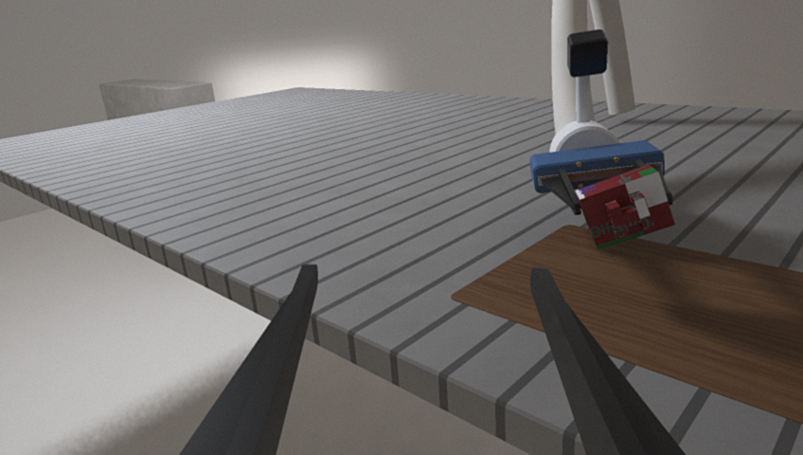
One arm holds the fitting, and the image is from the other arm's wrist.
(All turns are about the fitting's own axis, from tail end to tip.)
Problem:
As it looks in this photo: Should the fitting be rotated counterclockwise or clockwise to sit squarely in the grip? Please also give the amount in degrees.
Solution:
clockwise, 14°
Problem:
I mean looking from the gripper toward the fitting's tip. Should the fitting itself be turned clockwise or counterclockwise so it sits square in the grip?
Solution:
counterclockwise
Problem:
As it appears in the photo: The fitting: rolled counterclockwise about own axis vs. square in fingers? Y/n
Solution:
yes
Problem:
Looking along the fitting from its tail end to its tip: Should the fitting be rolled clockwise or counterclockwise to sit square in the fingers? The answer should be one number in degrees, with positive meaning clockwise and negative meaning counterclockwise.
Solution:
-14
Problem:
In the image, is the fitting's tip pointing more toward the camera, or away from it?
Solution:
toward
